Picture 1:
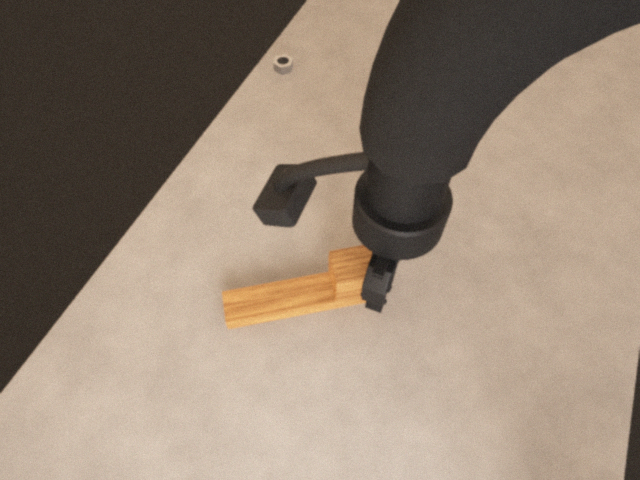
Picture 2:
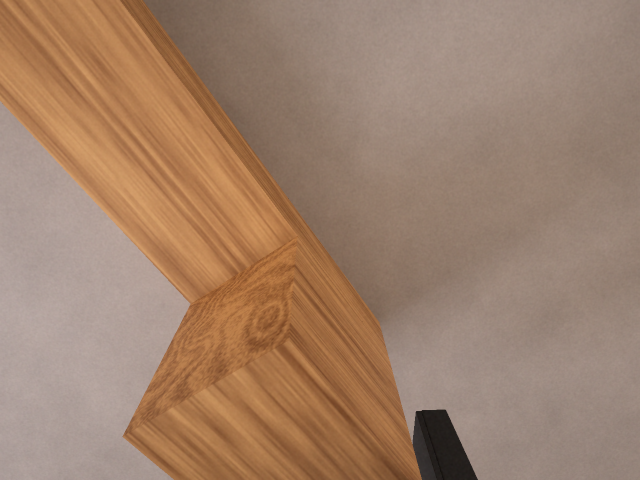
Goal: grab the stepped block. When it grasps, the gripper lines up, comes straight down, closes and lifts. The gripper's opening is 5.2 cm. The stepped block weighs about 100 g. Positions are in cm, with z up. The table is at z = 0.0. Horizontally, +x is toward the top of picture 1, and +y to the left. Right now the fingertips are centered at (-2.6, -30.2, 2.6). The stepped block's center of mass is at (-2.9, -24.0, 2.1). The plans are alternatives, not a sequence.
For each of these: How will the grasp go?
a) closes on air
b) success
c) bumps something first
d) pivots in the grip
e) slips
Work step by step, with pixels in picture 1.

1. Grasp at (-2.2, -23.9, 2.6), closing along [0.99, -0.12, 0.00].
Open fingertips: (319, 300) and (324, 256)
Their height above the table: 2.6 cm
Way in: clear.
The fingers overlap it by 3.4 cm from their tips.
They meet a corner or a slope.
That's too steep for friction to hold.
Answer: e

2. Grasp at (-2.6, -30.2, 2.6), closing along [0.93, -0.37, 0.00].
Open fingertips: (375, 302) and (391, 260)
Their height above the table: 2.6 cm
Way in: clear.
The fingers overlap it by 3.4 cm from their tips.
They meet a corner or a slope.
That's too steep for friction to hold.
Answer: e
